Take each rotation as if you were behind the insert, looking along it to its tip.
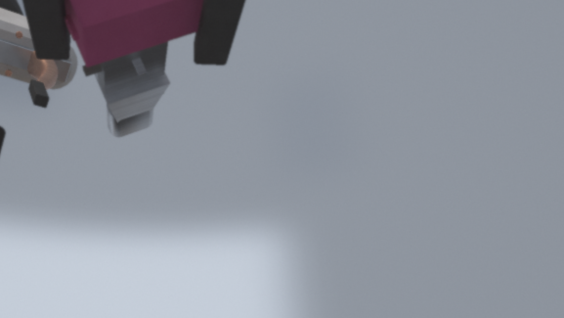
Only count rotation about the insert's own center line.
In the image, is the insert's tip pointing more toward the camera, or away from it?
Away

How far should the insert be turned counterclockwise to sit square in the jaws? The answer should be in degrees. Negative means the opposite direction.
-23

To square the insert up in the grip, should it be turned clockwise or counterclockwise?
Clockwise
